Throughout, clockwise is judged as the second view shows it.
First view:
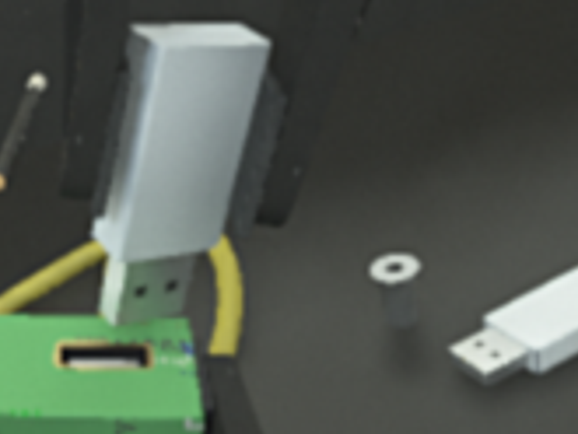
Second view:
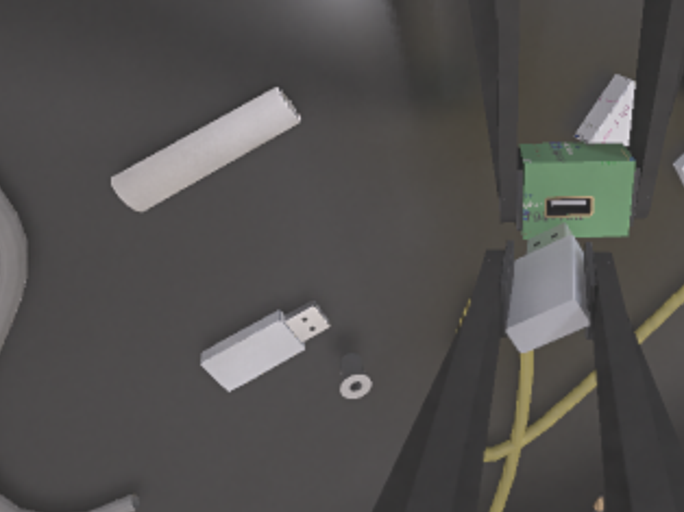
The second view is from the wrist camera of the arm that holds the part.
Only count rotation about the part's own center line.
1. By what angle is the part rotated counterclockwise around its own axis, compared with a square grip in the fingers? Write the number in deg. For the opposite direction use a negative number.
29
